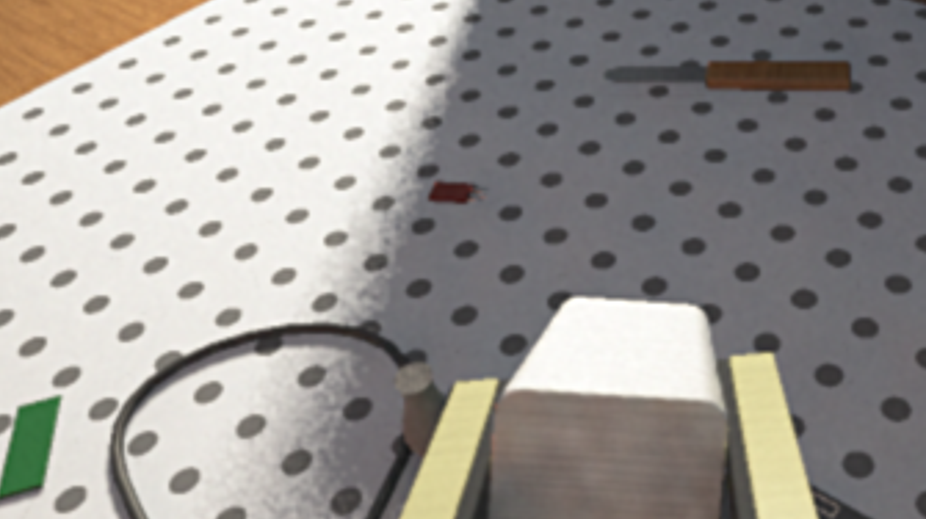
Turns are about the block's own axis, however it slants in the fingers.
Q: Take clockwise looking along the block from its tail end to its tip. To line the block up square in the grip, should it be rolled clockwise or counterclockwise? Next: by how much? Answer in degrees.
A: counterclockwise, 9°
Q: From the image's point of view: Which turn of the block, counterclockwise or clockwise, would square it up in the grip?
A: counterclockwise
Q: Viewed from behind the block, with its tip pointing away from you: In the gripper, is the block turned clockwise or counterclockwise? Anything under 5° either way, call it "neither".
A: clockwise
